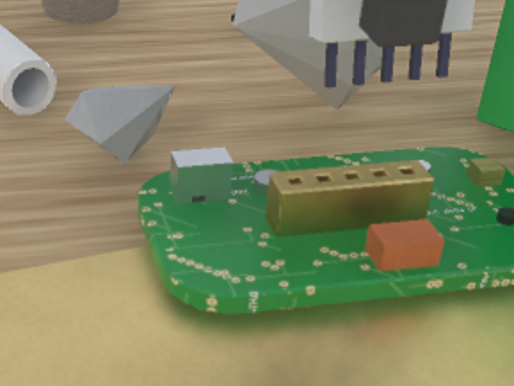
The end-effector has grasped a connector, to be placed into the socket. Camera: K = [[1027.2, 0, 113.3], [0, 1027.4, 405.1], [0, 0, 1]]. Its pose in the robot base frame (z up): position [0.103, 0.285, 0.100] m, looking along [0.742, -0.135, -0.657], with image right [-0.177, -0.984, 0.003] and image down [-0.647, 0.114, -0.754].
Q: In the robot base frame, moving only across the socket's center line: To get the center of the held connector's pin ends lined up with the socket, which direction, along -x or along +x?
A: -x
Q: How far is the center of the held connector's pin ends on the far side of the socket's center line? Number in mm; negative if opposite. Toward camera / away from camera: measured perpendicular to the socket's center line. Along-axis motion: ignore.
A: 11.8
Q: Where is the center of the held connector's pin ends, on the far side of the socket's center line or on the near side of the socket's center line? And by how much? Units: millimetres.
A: 11.8 mm to the far side
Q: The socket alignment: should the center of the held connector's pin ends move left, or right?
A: Left
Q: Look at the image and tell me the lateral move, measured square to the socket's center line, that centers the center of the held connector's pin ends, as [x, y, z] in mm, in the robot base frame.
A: [-9.5, 7.6, 0.0]
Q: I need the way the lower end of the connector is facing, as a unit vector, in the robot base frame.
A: [-0.22, -0.01, -0.98]
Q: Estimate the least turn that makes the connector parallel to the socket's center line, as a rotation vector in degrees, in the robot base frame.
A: [1, -12, 0]
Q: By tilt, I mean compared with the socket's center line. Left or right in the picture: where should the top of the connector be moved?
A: Right
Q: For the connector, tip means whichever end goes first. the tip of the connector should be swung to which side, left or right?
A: left
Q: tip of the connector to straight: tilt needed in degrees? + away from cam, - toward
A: +11°
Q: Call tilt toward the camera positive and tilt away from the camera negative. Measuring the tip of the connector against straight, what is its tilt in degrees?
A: +11°
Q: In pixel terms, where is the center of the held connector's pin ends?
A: [386, 81]
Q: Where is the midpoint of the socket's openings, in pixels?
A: [352, 175]
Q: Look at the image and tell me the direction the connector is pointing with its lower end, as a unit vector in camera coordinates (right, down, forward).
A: [0.05, 0.87, 0.48]
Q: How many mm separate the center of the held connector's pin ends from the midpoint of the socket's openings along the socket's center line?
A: 12.2 mm
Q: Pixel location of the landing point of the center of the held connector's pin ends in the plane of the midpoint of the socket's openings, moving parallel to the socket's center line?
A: [374, 146]
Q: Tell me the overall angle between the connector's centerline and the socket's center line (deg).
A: 13
